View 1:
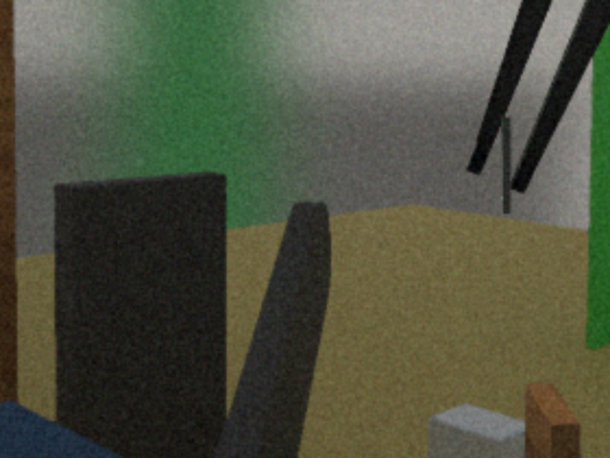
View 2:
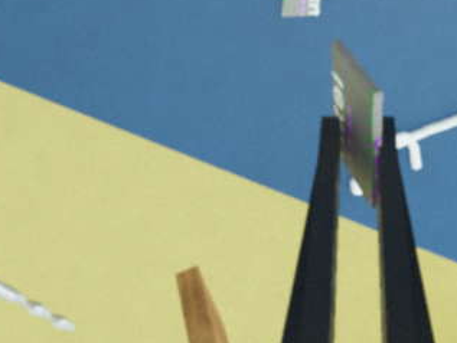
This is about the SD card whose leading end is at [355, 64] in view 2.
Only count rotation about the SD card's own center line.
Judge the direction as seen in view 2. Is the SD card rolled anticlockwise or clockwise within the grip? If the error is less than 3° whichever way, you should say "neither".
Anticlockwise
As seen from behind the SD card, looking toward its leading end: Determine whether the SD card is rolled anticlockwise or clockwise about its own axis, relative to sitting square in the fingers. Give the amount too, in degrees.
Clockwise, 22.7°
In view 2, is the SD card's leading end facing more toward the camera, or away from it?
Toward
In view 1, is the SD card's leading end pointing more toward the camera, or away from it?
Toward
